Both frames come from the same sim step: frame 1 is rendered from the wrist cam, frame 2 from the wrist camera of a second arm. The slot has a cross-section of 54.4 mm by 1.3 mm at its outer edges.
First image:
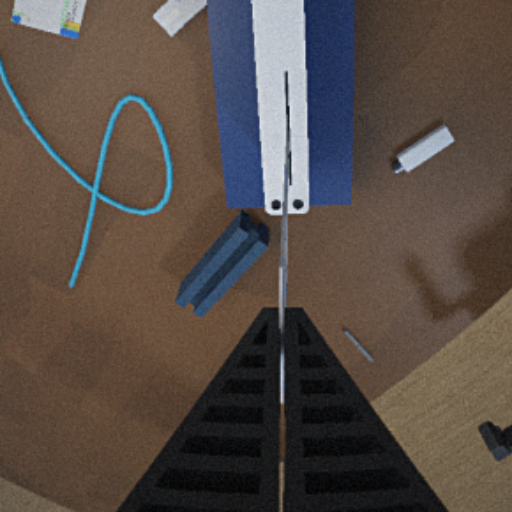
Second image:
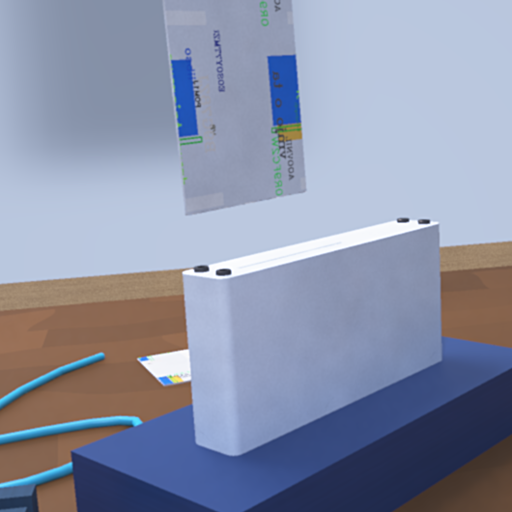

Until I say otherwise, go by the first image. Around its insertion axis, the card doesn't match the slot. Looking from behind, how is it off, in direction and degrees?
Clockwise by 2.5°

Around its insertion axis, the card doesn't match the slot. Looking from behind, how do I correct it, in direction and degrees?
Counter-clockwise by 2.5°

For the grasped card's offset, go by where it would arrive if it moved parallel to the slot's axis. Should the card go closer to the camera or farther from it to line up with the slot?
Closer

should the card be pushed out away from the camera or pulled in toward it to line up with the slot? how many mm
pulled in toward the camera, 19.0 mm

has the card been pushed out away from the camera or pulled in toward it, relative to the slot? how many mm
pushed out away from the camera, 19.0 mm

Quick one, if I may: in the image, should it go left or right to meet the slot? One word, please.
right

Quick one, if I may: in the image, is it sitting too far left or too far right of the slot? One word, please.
left
